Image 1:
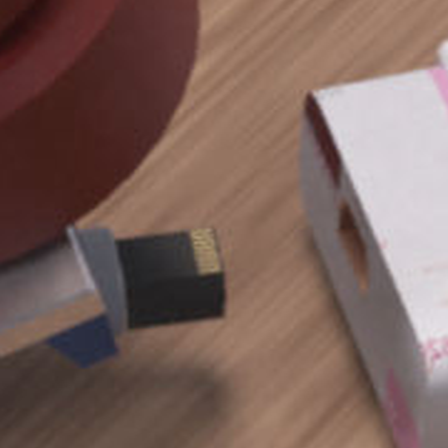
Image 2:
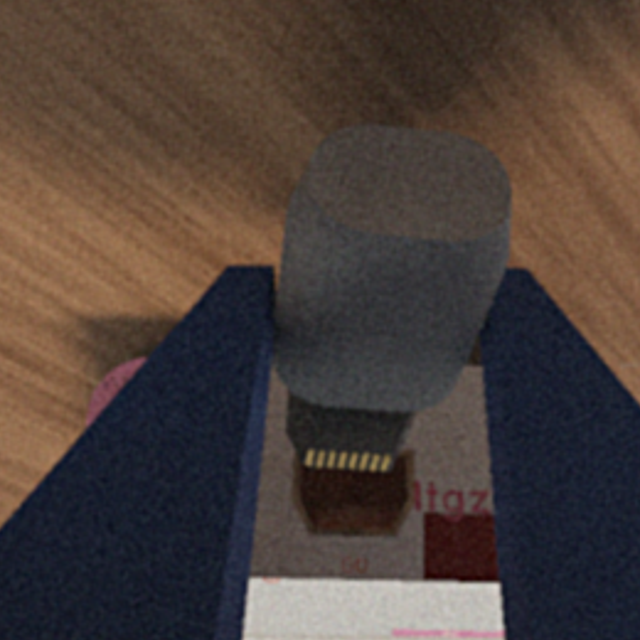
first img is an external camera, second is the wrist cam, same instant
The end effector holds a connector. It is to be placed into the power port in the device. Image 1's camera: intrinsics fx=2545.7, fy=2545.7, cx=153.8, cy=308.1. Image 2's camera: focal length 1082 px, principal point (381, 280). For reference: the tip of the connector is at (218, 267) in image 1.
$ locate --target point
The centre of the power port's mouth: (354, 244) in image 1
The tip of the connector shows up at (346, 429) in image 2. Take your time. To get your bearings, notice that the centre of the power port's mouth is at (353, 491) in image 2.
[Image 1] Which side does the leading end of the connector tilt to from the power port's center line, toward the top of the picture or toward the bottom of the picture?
Down
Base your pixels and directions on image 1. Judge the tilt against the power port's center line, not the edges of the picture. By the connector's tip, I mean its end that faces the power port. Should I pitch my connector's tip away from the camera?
Yes.
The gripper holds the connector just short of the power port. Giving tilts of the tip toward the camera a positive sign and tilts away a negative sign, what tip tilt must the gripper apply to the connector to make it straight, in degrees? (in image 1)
-4°
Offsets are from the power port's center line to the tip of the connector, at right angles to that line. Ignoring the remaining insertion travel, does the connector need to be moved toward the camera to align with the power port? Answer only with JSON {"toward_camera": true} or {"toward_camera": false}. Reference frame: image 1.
{"toward_camera": false}
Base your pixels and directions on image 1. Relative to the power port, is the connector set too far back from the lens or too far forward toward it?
Too far forward toward the lens, 2.9 mm.
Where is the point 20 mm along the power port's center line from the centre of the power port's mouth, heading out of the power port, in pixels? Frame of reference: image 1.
(234, 268)
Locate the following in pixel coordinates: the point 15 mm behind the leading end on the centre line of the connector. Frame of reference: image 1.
(124, 279)
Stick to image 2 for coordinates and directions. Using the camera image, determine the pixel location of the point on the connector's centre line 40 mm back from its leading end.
(407, 195)
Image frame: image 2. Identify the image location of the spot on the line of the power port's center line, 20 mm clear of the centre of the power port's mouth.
(357, 419)
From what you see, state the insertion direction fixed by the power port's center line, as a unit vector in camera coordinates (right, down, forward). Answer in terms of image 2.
[-0.04, 0.56, 0.83]
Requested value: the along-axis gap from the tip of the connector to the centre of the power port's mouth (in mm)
23.1 mm
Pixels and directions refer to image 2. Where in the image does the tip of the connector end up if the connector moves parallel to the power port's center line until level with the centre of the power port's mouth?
(343, 511)
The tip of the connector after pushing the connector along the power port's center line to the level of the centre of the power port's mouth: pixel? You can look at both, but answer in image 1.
(357, 238)
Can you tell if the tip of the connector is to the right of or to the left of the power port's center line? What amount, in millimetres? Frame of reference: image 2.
Left, 1.1 mm
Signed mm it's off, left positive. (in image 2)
1.1 mm
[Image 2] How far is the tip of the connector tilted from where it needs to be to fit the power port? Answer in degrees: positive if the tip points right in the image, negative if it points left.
-6°
